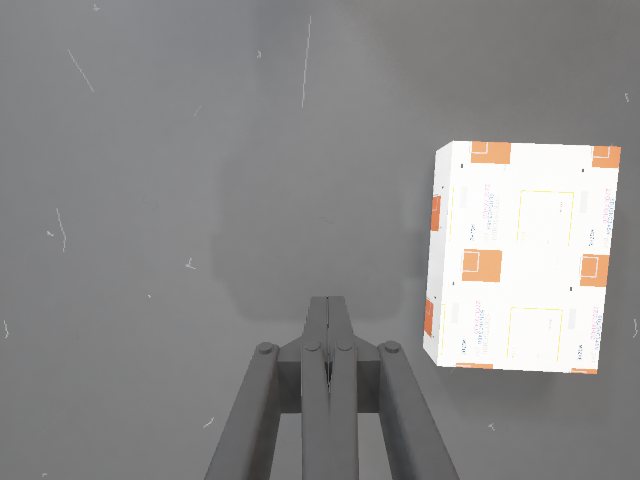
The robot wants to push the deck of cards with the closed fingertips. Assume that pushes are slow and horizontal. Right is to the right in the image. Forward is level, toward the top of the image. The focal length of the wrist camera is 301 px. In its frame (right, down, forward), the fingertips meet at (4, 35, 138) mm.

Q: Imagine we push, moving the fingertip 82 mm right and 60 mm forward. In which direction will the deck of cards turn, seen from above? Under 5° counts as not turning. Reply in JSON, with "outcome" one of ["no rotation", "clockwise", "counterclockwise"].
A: {"outcome": "clockwise"}

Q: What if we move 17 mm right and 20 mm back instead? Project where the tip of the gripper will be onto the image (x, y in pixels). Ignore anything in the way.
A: (365, 357)
